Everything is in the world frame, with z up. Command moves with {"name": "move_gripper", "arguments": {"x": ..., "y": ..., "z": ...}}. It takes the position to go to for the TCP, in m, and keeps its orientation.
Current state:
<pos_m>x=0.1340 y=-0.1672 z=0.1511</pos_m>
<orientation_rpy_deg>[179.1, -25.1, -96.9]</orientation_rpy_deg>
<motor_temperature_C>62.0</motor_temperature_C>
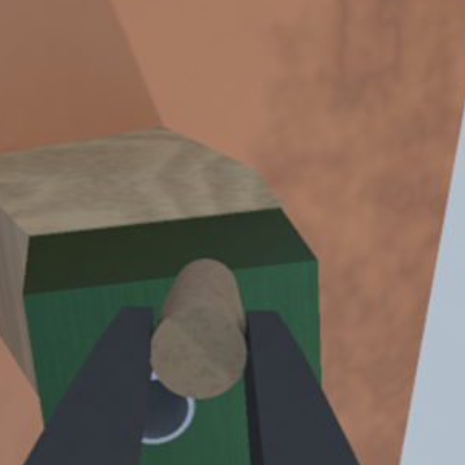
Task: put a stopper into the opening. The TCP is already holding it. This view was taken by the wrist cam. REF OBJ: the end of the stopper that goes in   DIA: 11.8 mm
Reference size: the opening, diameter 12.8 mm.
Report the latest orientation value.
[179.1, -25.1, -96.9]
